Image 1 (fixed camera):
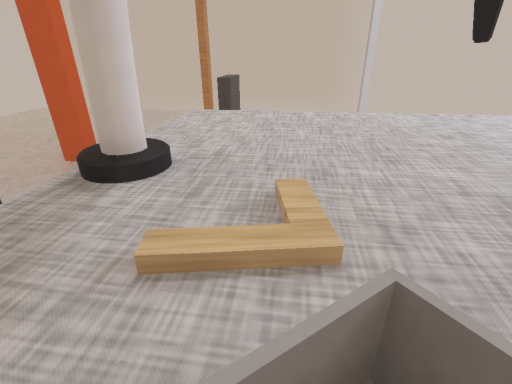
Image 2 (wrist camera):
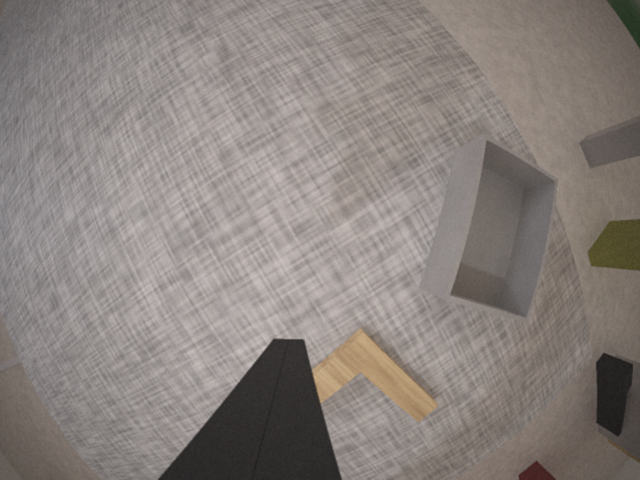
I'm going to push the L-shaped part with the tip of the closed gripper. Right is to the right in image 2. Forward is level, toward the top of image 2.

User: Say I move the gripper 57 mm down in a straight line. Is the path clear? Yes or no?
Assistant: Yes
